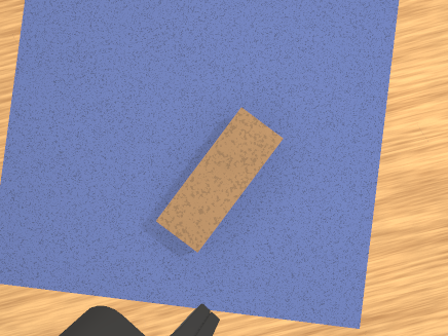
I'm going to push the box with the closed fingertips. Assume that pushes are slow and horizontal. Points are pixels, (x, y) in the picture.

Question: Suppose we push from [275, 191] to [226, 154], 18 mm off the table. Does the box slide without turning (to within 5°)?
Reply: No

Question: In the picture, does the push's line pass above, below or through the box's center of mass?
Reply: Above it

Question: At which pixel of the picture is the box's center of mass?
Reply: [220, 179]

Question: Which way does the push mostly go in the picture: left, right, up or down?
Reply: left
